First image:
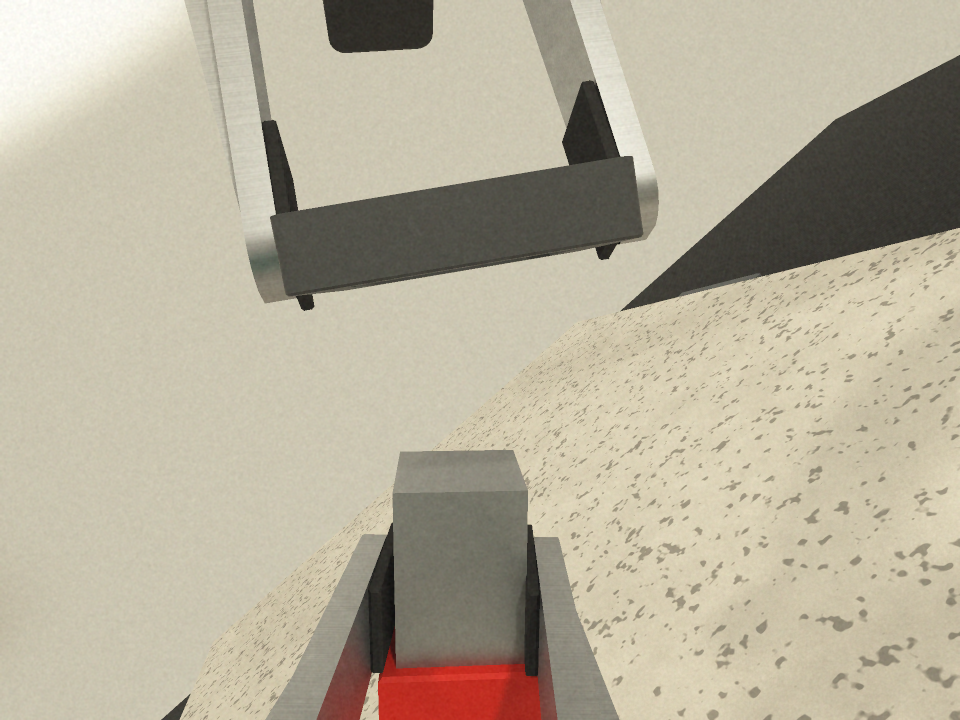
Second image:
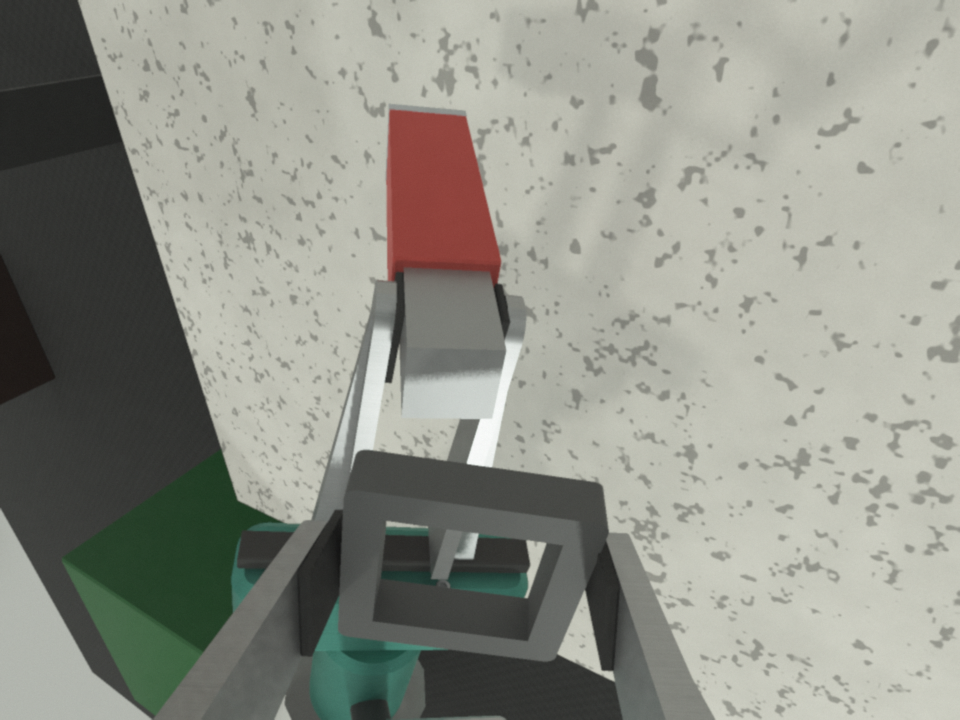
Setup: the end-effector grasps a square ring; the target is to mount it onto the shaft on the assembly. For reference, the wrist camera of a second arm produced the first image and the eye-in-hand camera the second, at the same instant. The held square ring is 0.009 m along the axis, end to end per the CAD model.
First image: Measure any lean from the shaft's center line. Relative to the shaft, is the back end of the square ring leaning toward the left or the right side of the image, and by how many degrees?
Toward the left side, 9.6 degrees
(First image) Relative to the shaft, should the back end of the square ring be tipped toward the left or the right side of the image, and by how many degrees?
Toward the right side, 9.6 degrees
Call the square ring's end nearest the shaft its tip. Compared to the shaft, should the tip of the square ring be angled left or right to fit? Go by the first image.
Left.
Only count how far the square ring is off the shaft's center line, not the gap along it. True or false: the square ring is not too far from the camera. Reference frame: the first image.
True
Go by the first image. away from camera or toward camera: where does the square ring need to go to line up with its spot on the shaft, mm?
away from camera, 8.2 mm
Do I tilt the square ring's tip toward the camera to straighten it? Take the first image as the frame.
No.
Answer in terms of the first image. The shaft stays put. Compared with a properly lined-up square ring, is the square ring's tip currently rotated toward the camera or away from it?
The tip is rotated 2.8° toward the camera.
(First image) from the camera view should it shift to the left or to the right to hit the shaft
to the left
